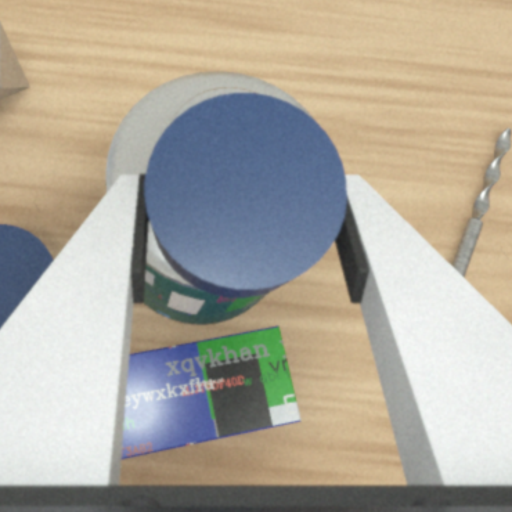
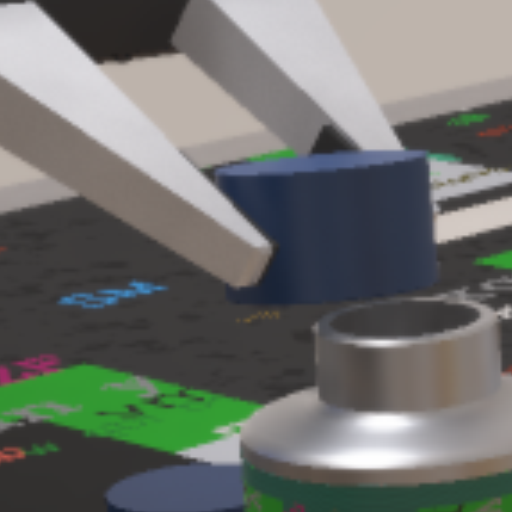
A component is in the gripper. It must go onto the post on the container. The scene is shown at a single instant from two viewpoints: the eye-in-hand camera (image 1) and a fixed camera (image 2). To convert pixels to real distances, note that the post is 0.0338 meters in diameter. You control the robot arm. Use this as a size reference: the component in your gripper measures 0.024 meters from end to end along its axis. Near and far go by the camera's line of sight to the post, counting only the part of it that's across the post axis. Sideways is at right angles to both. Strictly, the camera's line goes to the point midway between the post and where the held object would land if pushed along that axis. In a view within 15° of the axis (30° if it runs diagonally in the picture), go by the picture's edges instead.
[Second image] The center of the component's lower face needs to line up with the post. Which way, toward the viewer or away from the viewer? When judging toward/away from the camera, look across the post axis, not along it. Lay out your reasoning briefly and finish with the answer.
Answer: The second image: lower end at (333, 290), post at (405, 318)
The first image: lower end at (236, 211), post at (233, 147)
Let g be the gap along the axis, d the offset away from the second image's camera, and s the offset to the right in the second image
s ≈ -12.9 mm
In the second image it looks 6.2 mm out along the axis: 0.97 g + 0.24 d = 6.2
In the first image it looks -13.6 mm out along the axis: 0.41 g - 0.81 d + 0.43 s = -13.6
Solving: g = 3.5 mm, d = 11.7 mm
Answer: Toward
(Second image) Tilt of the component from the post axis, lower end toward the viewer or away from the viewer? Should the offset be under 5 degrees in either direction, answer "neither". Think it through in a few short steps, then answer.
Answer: If it were straight, the component would be seen about 77° from end-on
It's seen about 84° from end-on
Its rear end leans 84 - 77 = 7° away from the viewer, so its lower end points toward the viewer
Answer: Toward
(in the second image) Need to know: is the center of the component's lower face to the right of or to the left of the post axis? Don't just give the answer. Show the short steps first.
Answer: Lower end at (333, 290), post at (405, 318)
Gap along the axis ≈ 3.5 mm
Pushed straight on, it lands at (334, 308)
Its miss has a component of 70.1 px to the left
Scale that way ≈ 5.45 px/mm
Offset = 70.1 / 5.45 = 12.9 mm
Answer: Left
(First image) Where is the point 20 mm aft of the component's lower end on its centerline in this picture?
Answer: (244, 192)
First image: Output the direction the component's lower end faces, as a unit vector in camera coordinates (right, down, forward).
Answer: [0.00, 0.23, 0.97]
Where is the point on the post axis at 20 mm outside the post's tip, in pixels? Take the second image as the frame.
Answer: (398, 212)
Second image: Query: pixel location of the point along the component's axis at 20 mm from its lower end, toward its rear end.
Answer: (323, 183)
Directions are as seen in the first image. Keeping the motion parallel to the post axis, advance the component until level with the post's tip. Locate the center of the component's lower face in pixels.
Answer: (234, 216)
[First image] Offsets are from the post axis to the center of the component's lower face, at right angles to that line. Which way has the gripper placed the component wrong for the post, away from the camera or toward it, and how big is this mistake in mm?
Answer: Toward the camera, 16.1 mm.
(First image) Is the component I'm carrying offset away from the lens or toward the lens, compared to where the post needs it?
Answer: It's offset toward the lens.
